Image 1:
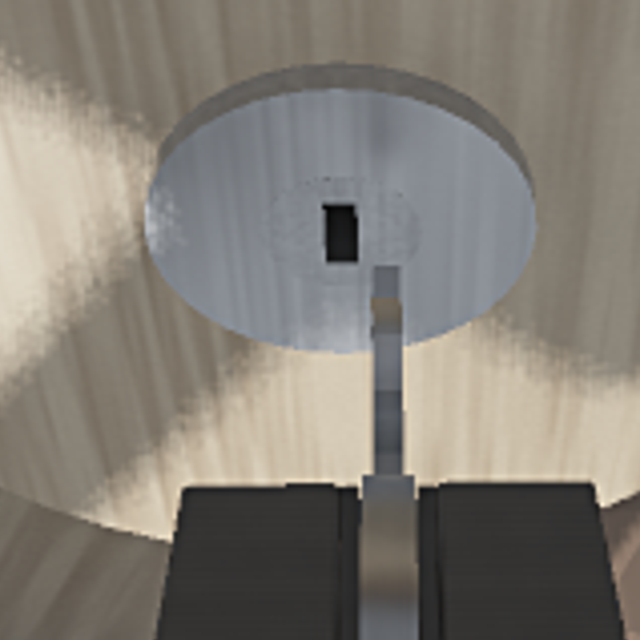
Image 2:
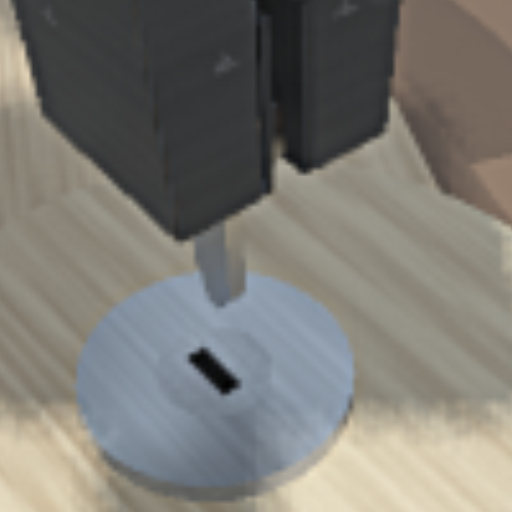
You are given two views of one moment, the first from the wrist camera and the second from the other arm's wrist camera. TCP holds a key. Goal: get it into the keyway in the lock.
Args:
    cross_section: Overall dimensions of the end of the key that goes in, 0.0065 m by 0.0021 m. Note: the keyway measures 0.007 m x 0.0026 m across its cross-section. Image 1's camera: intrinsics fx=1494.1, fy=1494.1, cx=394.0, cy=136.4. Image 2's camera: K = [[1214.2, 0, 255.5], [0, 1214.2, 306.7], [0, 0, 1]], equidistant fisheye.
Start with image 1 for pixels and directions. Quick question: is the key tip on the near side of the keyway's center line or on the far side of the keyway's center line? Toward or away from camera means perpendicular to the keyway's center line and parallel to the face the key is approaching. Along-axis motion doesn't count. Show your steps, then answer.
Image 1: tip at [386, 275], keyway at [341, 233]
Image 2: tip at [221, 299], keyway at [214, 370]
Let g be the gap along the axis, d the offset away from image 1's camera, and s the offset to the right in image 1
s ≈ 3.4 mm
In image 1 it looks 3.0 mm out along the axis: 0.74 g + 0.67 d - 0.01 s = 3.0
In image 2 it looks 7.5 mm out along the axis: 0.64 g - 0.66 d + 0.4 s = 7.5
Solving: g = 6.7 mm, d = -2.8 mm
Final answer: Near side

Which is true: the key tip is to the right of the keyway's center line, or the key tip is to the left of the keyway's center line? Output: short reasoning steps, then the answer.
Tip at [386, 275], keyway at [341, 233]
Gap along the axis ≈ 6.7 mm
Pushed straight in, it lands at [385, 208]
Its miss has a component of 44.2 px right
Scale that way ≈ 13.05 px/mm
Offset = 44.2 / 13.05 = 3.4 mm
Final answer: Right
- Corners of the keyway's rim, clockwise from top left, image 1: [322, 202], [356, 202], [358, 263], [325, 263]
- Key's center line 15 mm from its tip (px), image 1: [388, 450]
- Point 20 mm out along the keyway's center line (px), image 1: [337, 453]
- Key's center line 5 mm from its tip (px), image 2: [218, 266]
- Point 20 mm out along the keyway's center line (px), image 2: [202, 237]
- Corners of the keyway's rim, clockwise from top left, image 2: [185, 357], [204, 346], [243, 384], [223, 396]
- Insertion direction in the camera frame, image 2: [0.03, 0.68, 0.73]
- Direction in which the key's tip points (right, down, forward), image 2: [0.03, 0.68, 0.73]
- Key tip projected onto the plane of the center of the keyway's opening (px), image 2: [224, 340]
